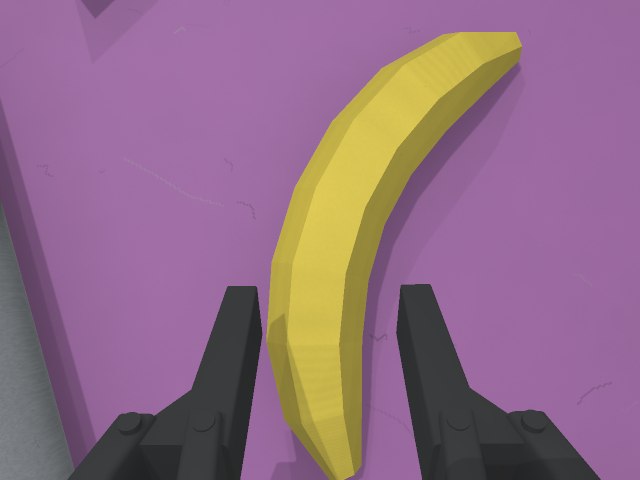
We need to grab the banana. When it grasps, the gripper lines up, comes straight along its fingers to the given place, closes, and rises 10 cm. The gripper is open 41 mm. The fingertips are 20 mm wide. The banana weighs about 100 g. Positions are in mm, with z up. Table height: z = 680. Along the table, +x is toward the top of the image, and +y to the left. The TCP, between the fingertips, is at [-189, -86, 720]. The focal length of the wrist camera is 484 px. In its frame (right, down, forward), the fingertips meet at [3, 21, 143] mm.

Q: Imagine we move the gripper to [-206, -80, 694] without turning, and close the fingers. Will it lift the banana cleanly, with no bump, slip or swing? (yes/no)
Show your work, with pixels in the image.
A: Open fingertips: [254, 359] and [372, 358]
Their height above the table: 14 mm
Way in: clear.
The fingers overlap it by 21 mm from their tips.
Width at the pads: 31 mm
Once gripped, the pads press on it about 10° from head-on.
Weight: about 100 g
Center of mass: [362, 216]
The pads can hold that.
Answer: yes

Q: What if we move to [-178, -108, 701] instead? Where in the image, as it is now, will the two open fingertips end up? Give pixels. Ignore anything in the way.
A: [333, 278] and [454, 277]
